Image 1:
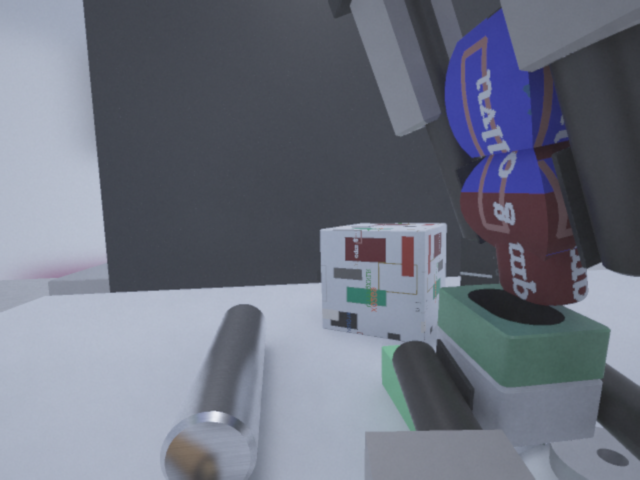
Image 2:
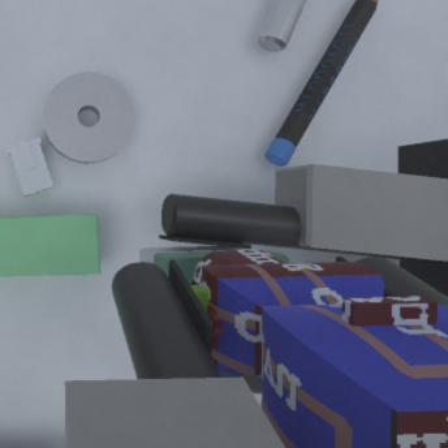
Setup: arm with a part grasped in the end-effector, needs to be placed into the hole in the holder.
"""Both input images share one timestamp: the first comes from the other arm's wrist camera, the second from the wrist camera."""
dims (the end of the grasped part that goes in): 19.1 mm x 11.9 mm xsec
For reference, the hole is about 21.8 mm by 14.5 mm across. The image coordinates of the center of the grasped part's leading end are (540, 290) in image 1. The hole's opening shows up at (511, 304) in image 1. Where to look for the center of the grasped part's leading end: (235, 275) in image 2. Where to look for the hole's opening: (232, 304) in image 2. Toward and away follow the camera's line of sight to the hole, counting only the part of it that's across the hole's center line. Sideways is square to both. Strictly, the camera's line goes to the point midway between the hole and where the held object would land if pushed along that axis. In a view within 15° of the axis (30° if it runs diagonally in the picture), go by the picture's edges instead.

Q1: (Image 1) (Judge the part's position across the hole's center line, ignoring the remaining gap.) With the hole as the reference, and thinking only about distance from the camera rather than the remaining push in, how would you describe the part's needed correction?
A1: Closer to the camera
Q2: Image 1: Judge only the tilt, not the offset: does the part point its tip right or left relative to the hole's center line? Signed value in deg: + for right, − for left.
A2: 10
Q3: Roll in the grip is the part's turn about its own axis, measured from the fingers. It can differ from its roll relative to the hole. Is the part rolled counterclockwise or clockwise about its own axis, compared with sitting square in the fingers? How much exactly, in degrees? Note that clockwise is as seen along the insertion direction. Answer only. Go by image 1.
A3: 0 degrees
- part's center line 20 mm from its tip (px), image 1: (531, 200)
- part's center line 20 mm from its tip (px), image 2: (287, 314)
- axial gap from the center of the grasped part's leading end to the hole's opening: 2.9 mm
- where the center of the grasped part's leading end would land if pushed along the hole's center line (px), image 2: (229, 273)
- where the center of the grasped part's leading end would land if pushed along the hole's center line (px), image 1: (539, 302)
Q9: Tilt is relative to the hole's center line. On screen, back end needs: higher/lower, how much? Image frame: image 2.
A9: Higher, 11°
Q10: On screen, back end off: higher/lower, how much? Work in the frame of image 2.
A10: Lower, 11°
